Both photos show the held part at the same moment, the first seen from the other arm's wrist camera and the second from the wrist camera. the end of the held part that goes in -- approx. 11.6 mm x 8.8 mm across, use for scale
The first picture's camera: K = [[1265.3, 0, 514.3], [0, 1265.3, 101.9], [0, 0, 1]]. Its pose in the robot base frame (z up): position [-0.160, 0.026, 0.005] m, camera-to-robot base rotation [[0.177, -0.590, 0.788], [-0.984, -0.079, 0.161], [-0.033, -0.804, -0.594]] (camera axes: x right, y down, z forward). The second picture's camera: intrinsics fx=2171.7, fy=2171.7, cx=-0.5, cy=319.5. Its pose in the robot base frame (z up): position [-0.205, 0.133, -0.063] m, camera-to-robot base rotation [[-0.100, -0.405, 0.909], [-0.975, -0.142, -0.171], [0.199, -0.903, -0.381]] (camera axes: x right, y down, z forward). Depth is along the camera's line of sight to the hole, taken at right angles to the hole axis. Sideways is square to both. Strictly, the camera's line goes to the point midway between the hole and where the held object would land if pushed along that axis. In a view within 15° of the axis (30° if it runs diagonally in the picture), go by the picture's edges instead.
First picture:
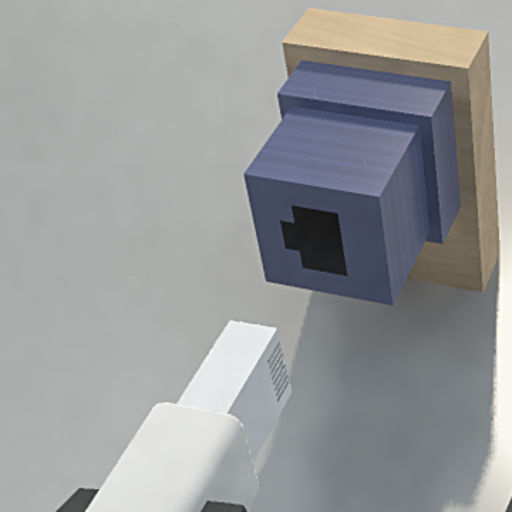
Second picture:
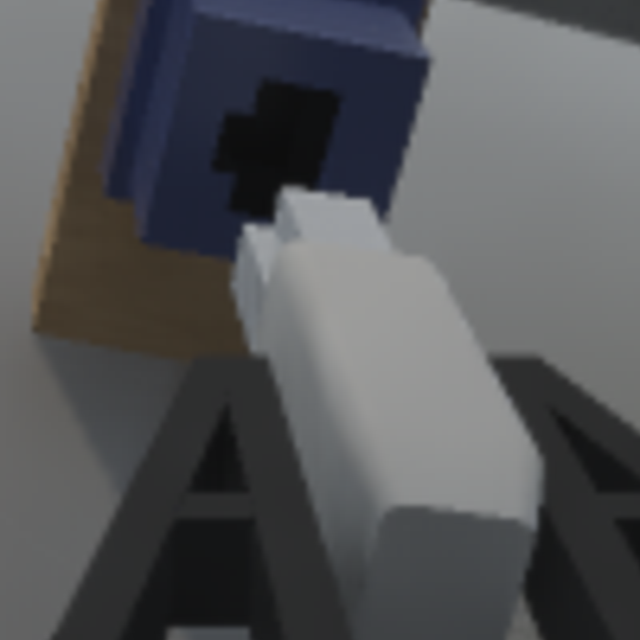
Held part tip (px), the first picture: (262, 355)
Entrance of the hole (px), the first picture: (319, 241)
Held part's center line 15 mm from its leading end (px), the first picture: (209, 445)
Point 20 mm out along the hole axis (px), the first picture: (258, 344)
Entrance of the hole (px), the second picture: (284, 153)
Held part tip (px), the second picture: (308, 264)
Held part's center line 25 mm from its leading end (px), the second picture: (362, 399)
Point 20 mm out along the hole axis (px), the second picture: (316, 237)
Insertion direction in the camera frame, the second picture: [0.00, -0.39, 0.92]
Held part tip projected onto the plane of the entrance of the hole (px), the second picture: (277, 178)
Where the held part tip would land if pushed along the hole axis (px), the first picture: (322, 253)

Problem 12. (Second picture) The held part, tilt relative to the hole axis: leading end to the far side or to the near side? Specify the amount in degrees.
1° to the far side

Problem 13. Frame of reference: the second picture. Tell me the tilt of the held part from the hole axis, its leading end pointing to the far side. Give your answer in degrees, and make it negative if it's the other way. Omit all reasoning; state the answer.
+1

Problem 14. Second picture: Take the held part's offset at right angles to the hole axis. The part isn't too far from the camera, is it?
Yes, it is.

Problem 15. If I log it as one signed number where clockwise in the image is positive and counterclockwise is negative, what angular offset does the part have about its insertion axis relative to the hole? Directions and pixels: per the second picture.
-2°

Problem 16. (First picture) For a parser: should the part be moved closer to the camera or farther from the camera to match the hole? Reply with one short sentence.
It should be moved closer to the camera.

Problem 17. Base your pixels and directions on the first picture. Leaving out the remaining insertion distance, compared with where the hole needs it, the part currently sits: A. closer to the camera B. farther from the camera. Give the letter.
B
